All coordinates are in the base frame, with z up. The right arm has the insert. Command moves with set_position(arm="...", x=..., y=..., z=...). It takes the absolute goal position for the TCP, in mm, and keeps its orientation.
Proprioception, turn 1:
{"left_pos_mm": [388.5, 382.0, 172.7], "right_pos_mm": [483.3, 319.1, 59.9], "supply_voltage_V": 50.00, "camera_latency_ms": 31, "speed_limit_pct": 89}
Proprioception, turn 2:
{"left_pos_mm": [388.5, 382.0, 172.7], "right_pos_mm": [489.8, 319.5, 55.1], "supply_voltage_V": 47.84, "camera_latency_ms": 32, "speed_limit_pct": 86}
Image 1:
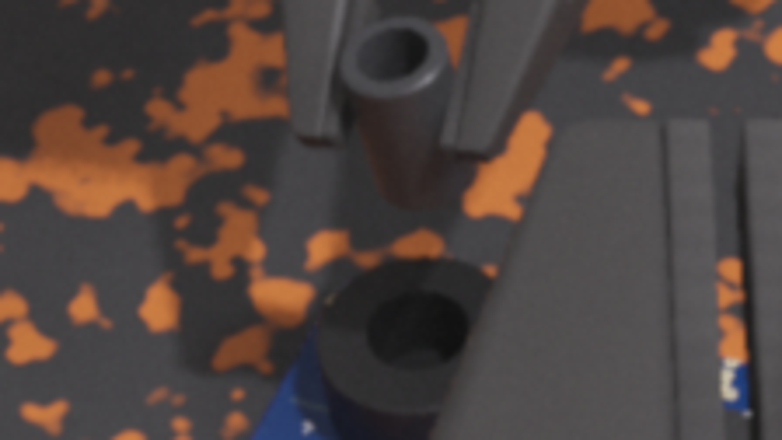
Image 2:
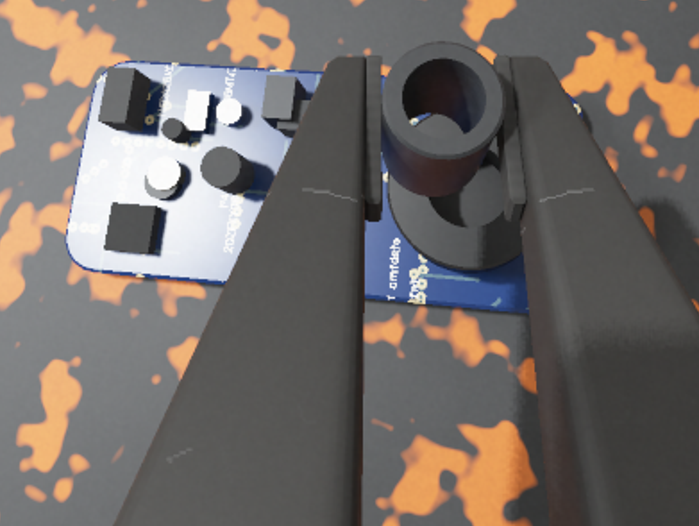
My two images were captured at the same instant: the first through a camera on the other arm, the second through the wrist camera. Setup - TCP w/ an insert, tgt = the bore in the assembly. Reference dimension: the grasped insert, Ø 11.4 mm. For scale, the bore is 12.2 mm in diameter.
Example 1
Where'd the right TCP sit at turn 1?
[483.3, 319.1, 59.9]
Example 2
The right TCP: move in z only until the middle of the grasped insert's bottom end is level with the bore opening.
set_position(arm="right", x=489.8, y=319.5, z=26.9)
